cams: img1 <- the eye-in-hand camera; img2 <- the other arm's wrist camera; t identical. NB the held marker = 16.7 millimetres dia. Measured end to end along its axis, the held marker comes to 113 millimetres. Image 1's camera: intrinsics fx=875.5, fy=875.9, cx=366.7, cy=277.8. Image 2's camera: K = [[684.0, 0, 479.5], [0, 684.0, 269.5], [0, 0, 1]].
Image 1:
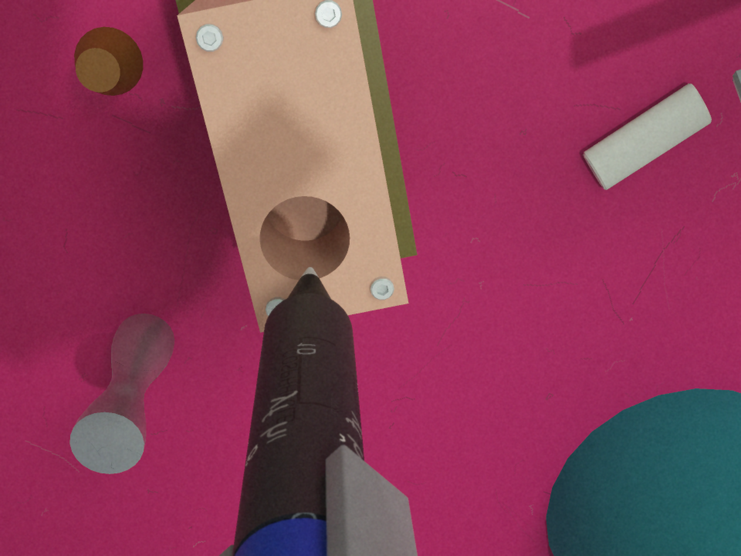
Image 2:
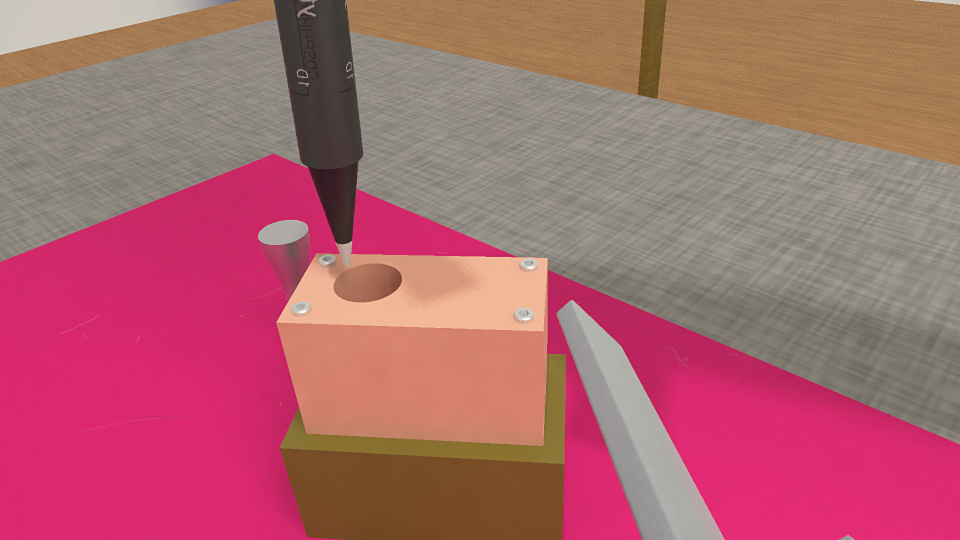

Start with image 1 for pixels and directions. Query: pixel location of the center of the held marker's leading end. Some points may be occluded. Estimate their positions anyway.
(310, 270)
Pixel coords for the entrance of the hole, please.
(304, 239)
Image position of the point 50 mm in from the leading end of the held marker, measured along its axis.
(307, 371)
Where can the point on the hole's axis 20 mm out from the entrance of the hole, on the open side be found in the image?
(305, 272)
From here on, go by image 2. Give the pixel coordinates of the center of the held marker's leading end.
(347, 265)
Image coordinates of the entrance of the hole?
(367, 282)
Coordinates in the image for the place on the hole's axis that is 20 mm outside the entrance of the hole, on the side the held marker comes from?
(357, 224)
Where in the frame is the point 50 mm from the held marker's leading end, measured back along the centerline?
(324, 101)
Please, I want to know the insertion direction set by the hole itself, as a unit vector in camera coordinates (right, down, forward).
[0.05, 0.83, 0.55]
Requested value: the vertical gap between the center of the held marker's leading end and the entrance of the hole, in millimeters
6 mm
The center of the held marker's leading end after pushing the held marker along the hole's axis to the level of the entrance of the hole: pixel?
(350, 281)
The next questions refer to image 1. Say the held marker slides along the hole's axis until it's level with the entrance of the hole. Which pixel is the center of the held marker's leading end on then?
(309, 260)
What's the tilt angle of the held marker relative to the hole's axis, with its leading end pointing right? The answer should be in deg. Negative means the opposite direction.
1
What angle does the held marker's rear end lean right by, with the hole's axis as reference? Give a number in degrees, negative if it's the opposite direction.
-1
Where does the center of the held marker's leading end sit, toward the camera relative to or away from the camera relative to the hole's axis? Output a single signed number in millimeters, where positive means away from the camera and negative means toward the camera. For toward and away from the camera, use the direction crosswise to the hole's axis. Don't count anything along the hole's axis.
5
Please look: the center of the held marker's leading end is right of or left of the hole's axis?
Right
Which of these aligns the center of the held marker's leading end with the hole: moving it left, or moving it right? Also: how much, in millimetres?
Left, 1 mm
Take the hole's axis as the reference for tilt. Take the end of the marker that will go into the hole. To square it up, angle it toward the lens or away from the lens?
Toward the lens
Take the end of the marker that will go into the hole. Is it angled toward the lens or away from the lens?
Away from the lens
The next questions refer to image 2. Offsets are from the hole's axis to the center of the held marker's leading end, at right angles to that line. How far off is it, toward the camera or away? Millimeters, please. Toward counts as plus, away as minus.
-2 mm
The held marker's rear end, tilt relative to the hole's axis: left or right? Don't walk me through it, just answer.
Right
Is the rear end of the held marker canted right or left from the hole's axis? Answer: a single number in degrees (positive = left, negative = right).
-2
